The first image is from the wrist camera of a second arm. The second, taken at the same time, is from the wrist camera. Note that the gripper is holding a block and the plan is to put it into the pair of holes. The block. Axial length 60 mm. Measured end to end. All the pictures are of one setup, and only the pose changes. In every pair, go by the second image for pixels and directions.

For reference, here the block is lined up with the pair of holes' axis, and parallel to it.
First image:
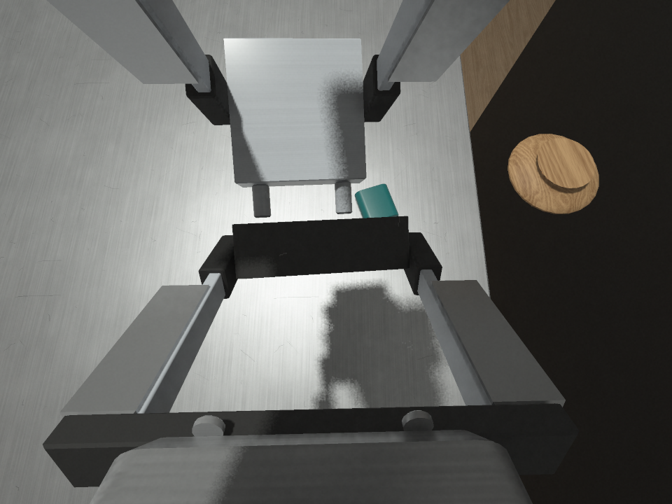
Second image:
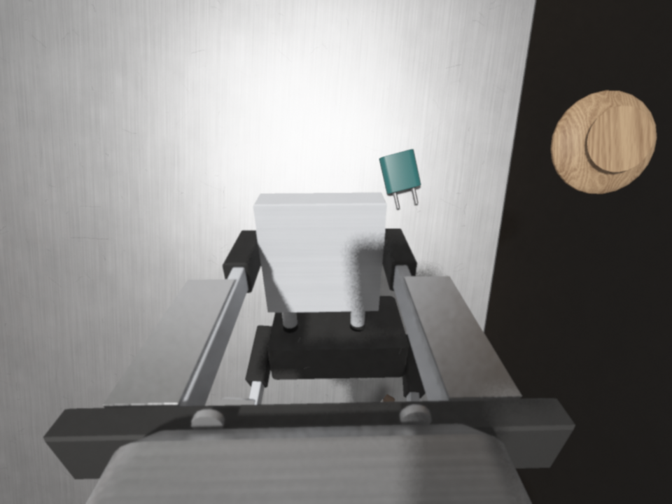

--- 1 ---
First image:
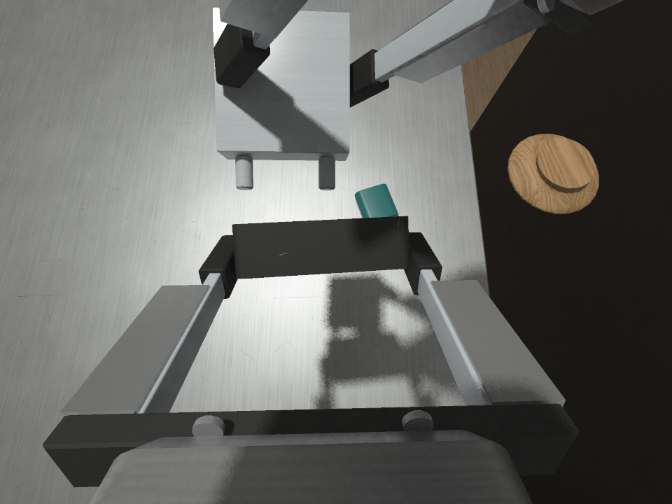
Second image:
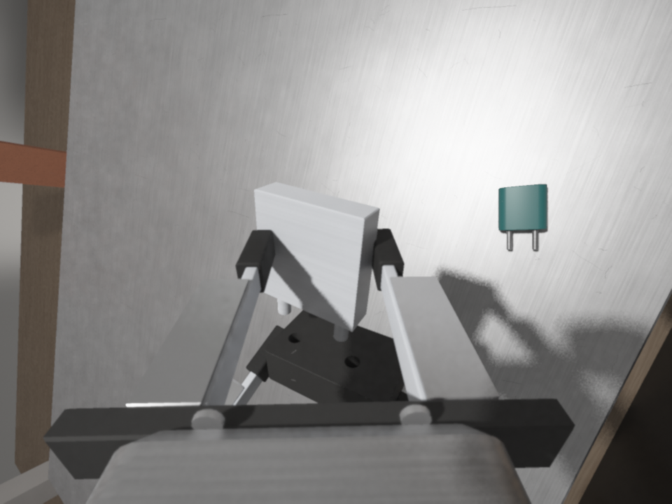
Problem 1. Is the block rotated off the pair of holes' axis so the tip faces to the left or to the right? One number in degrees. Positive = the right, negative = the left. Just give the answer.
-2.8
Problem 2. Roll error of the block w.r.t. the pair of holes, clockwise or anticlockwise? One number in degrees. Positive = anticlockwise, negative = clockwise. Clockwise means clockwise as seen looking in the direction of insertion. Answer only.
-1.9
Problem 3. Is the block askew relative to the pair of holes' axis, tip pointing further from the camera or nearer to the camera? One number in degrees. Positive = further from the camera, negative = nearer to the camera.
0.6
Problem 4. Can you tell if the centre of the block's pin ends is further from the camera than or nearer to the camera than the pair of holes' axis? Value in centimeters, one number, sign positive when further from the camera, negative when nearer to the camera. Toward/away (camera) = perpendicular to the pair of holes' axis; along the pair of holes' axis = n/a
0.39
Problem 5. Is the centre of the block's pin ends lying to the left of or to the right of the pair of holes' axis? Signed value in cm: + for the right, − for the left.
-0.47

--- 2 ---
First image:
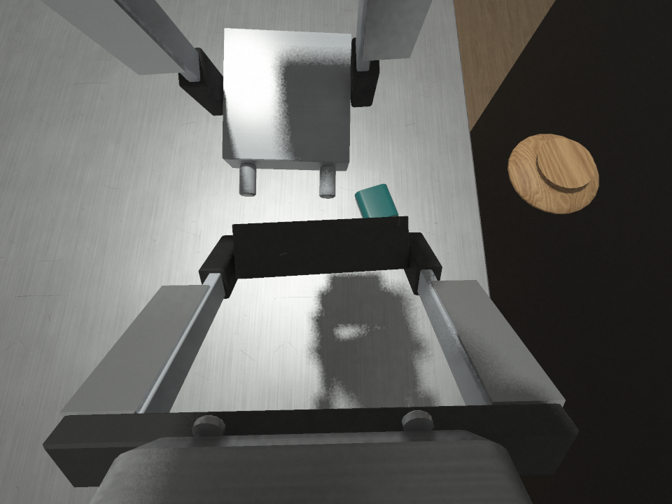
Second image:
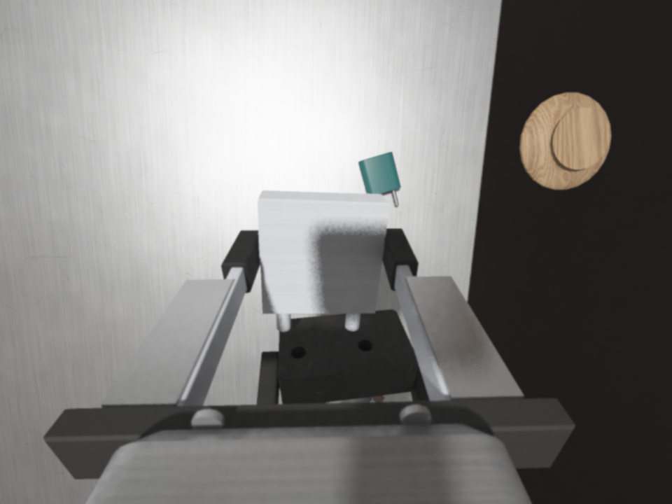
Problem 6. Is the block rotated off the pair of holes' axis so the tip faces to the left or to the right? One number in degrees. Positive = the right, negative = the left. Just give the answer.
-3.6
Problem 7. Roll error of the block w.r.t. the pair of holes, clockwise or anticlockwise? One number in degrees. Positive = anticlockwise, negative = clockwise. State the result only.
-2.6
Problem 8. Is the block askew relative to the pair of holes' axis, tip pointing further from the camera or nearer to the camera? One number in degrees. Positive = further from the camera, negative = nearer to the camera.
-5.5
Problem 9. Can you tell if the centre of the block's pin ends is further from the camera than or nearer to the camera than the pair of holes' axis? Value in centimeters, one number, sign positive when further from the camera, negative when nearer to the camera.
0.37
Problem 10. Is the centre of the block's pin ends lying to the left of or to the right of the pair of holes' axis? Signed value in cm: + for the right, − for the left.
-0.62

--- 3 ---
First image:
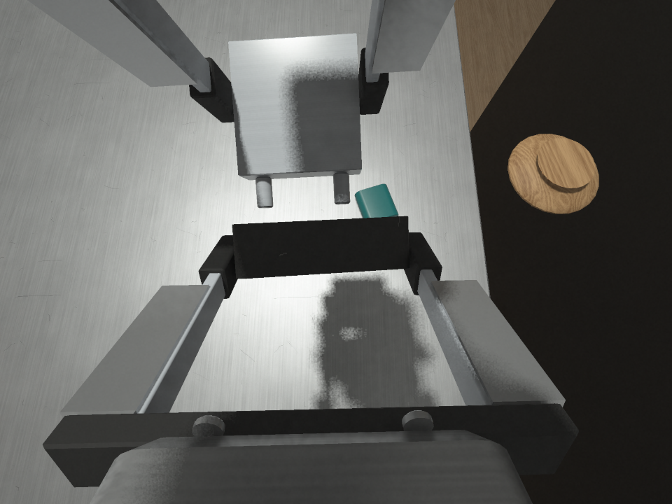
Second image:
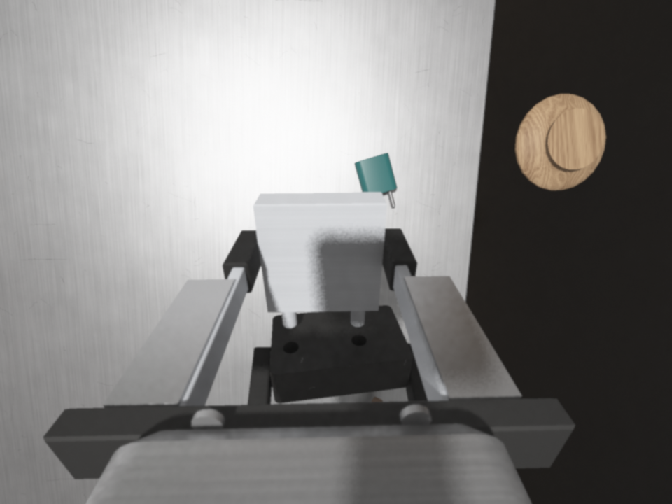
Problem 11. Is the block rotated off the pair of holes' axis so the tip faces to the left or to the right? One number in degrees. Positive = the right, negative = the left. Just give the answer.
0.0
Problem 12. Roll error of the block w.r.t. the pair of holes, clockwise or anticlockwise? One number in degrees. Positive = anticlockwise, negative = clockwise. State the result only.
-6.7
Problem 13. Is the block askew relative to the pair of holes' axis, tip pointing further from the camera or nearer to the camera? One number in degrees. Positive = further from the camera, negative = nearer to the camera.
0.0
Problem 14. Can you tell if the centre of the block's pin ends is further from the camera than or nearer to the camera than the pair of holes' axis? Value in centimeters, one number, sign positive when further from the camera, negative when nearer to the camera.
0.66
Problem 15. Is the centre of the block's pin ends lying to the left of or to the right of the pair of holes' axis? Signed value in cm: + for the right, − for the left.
-0.04

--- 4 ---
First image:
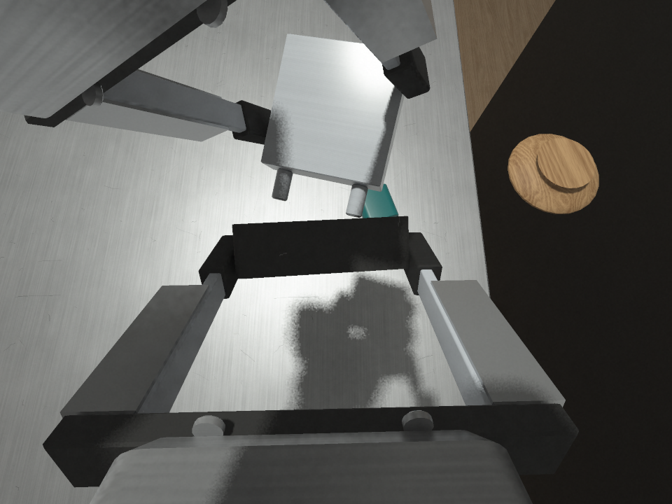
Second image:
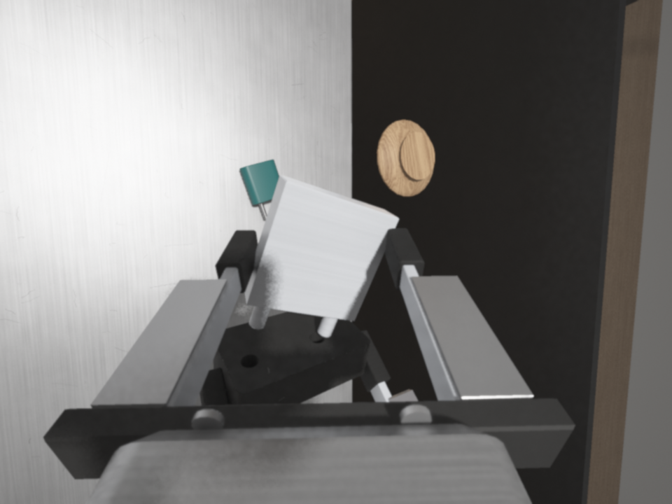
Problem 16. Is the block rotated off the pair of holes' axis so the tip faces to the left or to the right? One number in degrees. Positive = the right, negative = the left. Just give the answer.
-14.1
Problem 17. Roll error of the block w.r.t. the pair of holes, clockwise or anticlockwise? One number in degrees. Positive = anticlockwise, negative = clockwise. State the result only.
-16.2
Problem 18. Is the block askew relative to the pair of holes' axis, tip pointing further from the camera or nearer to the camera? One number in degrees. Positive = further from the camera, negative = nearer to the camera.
-7.1
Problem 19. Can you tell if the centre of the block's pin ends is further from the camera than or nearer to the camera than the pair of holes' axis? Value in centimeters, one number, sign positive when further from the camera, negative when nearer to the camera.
0.61
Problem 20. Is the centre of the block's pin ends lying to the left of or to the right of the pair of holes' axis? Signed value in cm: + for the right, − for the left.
0.19

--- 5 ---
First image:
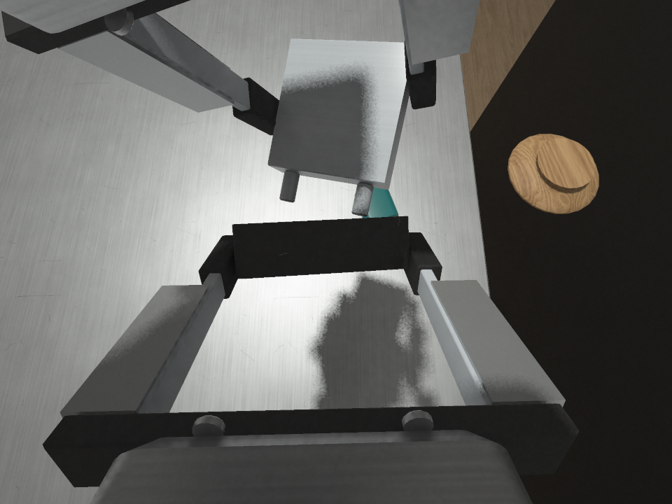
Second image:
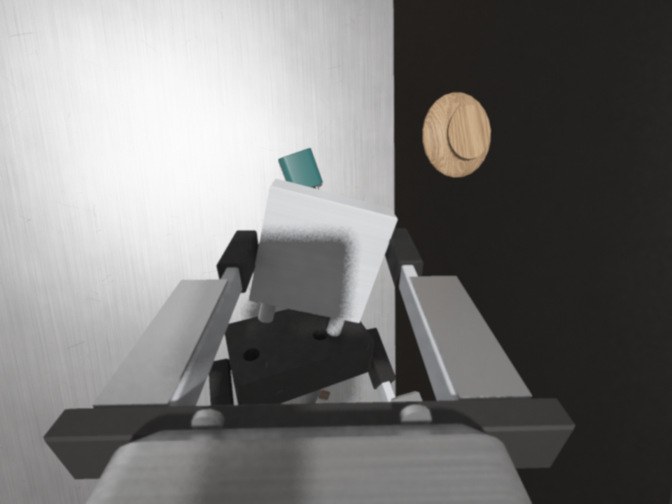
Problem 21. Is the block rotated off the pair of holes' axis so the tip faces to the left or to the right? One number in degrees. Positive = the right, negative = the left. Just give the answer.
-14.1
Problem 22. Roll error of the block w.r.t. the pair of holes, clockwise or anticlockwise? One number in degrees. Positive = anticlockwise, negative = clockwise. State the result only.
-22.5
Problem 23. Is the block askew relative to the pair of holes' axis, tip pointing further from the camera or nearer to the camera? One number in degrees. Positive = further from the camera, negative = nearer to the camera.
-3.1
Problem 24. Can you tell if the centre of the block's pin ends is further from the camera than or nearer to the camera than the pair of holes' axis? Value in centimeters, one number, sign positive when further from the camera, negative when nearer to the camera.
0.56
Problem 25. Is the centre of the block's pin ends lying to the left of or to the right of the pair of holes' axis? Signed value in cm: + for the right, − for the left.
0.59
